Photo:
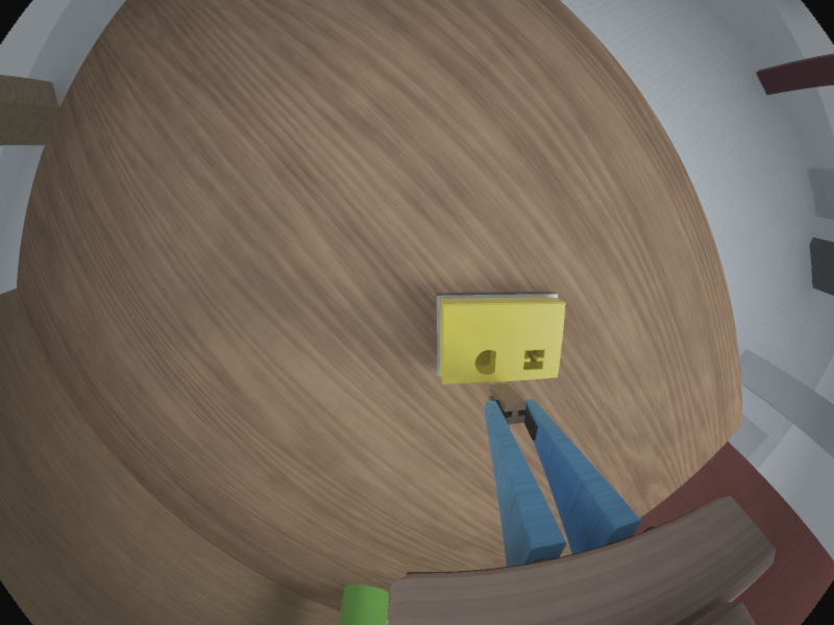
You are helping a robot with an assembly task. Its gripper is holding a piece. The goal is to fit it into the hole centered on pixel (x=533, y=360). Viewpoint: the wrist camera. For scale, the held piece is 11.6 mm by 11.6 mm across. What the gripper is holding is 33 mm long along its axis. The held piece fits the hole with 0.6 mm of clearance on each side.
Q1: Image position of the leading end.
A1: (497, 392)
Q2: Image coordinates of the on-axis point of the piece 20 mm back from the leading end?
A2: (507, 404)
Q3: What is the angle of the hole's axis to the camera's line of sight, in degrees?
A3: 30
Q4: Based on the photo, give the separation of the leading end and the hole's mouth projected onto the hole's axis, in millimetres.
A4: 4.8
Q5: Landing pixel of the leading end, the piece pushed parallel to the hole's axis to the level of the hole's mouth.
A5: (496, 389)
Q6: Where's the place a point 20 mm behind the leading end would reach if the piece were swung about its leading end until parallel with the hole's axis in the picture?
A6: (505, 409)
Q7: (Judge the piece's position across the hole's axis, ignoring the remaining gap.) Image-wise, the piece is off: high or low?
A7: Low
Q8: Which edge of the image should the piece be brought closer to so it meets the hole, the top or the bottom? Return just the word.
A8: top
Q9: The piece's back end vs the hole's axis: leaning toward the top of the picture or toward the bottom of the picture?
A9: Up
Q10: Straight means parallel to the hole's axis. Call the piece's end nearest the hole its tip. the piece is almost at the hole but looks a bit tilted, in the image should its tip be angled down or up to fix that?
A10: its tip should be angled up.
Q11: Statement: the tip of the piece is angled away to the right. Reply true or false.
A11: false
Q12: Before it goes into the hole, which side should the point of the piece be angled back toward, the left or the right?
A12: It should be angled back toward the right.
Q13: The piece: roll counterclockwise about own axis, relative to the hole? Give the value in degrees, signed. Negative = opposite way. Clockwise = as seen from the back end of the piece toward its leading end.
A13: 0
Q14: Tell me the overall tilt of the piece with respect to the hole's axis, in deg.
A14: 8
